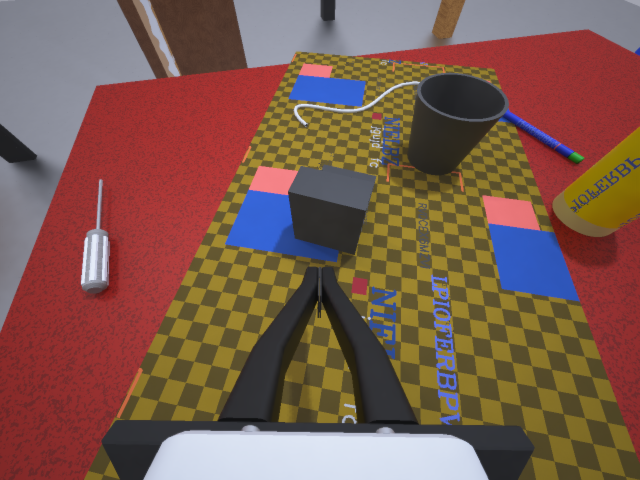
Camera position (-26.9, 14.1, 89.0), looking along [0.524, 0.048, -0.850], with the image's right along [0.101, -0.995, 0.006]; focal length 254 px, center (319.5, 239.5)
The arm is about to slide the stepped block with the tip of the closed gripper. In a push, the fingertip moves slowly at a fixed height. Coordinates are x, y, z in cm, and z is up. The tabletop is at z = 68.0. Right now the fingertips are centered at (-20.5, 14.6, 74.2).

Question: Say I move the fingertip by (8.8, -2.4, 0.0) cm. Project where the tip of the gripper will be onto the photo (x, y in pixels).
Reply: (360, 179)

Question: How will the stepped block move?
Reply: It slides, and turns counterclockwise by about 35° (seen from above).

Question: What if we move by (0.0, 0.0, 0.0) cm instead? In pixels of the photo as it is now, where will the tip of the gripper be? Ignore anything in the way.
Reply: (319, 276)

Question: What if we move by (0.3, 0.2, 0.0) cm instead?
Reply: (318, 271)
